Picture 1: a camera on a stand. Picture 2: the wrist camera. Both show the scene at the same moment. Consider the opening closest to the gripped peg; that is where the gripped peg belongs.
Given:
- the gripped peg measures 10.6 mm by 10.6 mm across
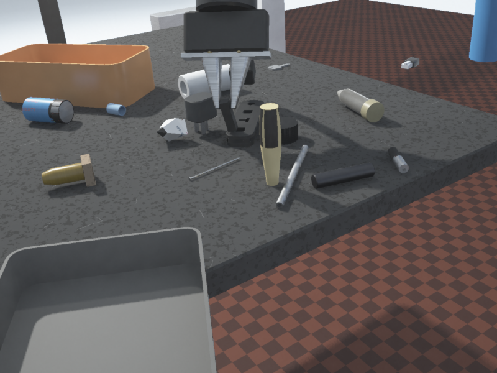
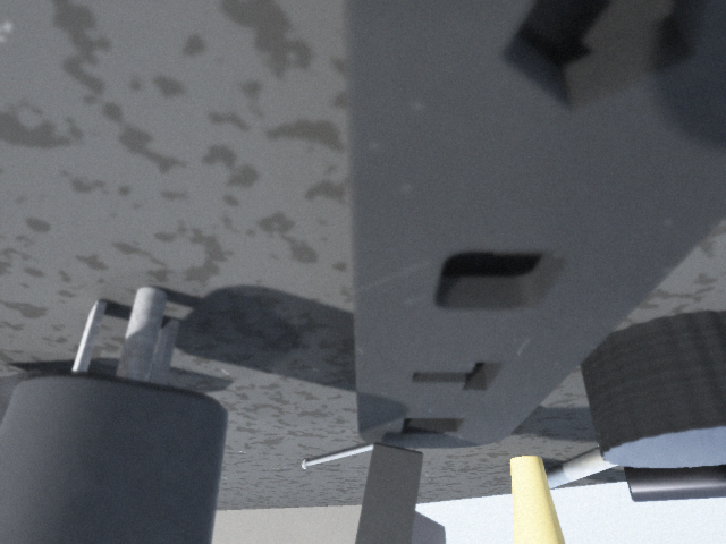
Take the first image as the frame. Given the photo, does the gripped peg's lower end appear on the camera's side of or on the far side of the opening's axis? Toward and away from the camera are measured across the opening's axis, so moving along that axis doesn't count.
camera's side
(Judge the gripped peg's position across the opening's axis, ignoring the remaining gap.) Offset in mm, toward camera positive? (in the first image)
6 mm
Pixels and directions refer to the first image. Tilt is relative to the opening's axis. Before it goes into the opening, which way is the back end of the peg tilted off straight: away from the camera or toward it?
The back end is tilted 3° toward the camera.
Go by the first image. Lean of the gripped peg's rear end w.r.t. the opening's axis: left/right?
left
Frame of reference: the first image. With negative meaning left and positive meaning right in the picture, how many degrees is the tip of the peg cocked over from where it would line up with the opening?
12°
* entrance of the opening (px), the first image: [240, 129]
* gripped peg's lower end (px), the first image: [233, 129]
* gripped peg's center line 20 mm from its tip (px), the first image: [228, 114]
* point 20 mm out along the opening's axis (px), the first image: [238, 113]
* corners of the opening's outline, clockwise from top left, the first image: [236, 127], [245, 127], [244, 131], [234, 131]
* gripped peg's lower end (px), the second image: [397, 450]
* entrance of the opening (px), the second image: [432, 426]
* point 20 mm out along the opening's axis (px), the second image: [439, 534]
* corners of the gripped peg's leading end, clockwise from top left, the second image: [375, 442], [421, 452], [417, 457], [375, 448]
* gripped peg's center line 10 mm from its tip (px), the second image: [389, 499]
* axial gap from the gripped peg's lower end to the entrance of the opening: 3 mm
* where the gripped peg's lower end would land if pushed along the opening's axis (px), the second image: [397, 435]
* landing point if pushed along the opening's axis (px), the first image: [233, 131]
